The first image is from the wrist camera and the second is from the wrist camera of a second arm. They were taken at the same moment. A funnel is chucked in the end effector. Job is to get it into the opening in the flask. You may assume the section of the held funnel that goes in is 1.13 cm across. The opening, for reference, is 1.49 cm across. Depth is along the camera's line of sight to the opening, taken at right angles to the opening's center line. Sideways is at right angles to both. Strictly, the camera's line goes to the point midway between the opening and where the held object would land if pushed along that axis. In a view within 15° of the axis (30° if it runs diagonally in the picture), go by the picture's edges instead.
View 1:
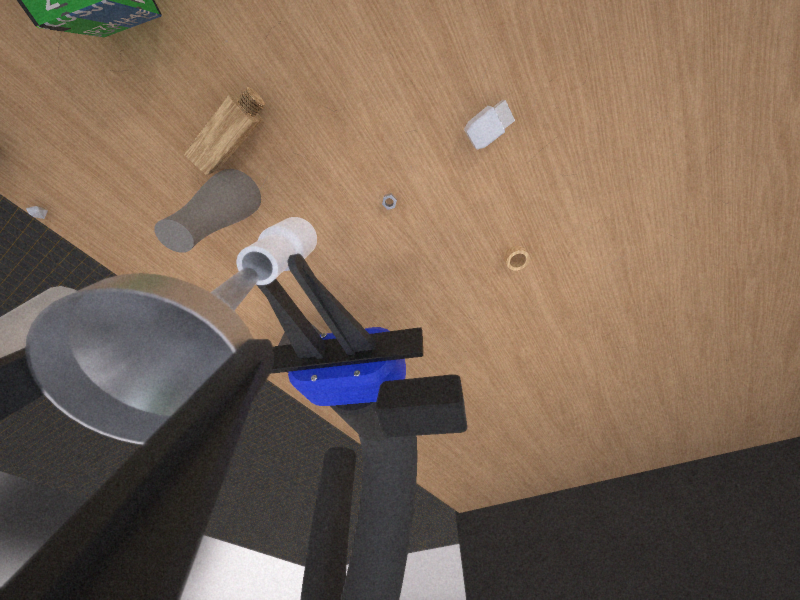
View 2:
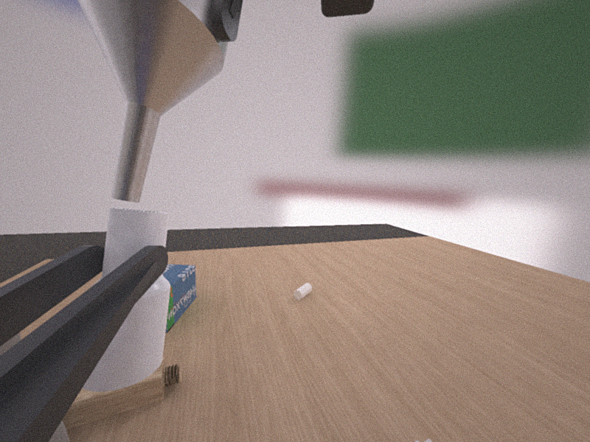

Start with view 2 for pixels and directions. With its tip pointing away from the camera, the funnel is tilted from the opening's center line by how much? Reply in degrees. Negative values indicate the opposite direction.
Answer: 4
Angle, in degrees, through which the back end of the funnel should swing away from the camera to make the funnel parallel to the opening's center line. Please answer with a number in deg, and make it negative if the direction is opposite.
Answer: 4
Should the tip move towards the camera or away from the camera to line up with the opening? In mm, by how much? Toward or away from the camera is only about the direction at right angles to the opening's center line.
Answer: 0.1 mm away
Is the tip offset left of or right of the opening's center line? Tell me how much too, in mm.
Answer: 5.4 mm left
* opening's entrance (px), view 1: x=257, y=266
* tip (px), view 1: x=248, y=276
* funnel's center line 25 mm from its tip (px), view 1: x=227, y=297
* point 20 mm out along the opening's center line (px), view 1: x=237, y=280
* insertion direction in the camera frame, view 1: [-0.01, -0.42, 0.91]
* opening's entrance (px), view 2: x=141, y=210
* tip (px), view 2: x=125, y=200
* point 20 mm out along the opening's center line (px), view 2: x=146, y=162
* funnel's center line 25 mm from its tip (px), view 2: x=138, y=137
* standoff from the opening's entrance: 3.4 mm
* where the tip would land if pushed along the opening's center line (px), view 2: x=124, y=208
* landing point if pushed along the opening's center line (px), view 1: x=251, y=274
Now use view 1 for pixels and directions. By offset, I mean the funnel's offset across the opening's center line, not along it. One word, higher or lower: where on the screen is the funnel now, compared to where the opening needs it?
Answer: lower
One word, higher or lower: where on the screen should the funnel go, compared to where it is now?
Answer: higher
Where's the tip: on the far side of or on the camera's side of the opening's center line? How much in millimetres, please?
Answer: 5.2 mm to the far side
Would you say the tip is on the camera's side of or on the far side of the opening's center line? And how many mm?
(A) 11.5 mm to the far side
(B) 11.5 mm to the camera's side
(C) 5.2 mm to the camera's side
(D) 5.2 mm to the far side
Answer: D
